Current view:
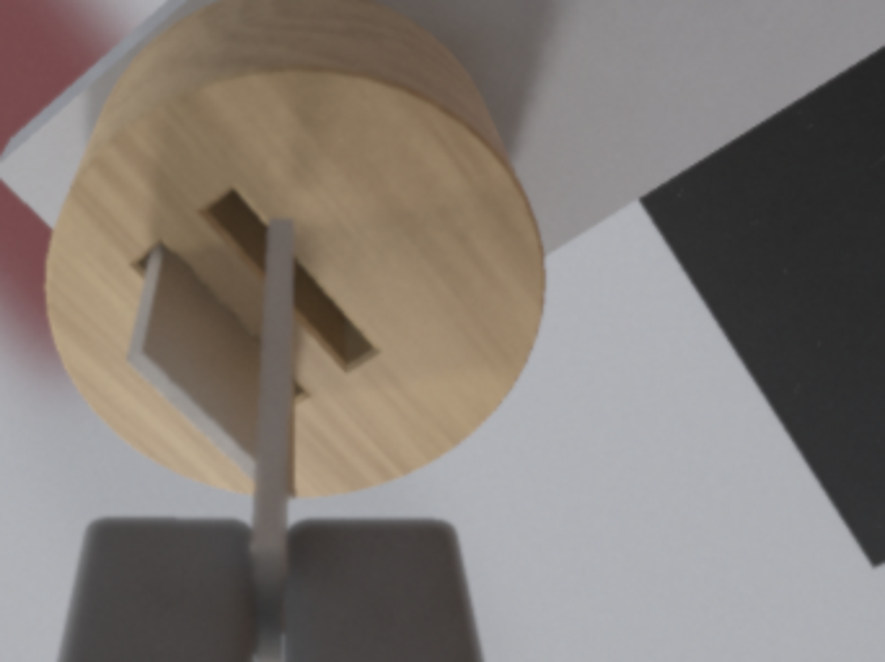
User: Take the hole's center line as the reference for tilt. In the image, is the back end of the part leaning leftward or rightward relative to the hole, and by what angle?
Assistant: Leftward, 2°
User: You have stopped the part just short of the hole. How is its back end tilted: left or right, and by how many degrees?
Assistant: Left, 2°
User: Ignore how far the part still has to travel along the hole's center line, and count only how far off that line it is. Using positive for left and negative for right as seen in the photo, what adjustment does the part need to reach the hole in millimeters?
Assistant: -1.3 mm
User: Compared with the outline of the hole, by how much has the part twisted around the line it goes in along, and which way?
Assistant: Clockwise, 39°.
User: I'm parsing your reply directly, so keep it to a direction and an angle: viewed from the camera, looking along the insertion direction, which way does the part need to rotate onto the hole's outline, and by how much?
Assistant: counterclockwise 39°
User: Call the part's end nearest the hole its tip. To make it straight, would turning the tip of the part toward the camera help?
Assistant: No
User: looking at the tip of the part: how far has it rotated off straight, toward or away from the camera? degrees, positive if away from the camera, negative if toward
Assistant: -15°
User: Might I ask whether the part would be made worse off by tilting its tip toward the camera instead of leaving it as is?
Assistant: Yes
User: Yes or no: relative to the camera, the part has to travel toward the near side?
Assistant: No
